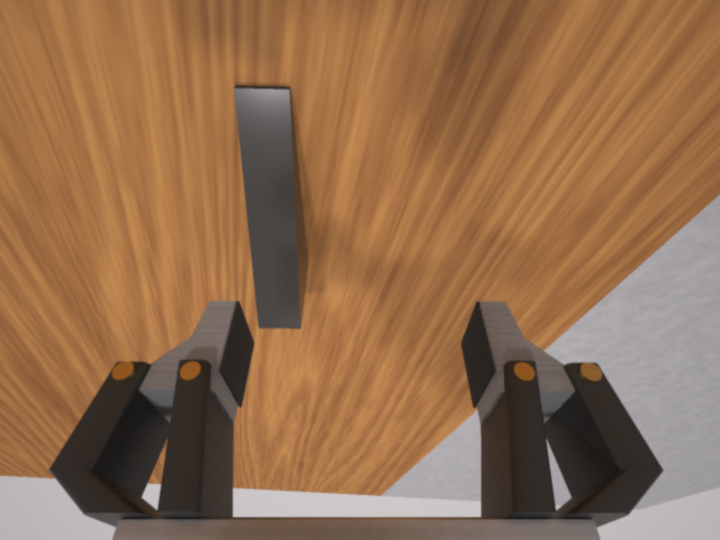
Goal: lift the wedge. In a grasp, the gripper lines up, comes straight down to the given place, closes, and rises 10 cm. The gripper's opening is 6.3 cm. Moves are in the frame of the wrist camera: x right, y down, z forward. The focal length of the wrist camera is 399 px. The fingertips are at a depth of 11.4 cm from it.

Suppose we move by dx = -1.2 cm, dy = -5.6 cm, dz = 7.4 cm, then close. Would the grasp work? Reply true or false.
false

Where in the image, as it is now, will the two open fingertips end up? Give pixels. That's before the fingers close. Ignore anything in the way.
(265, 183) and (399, 184)
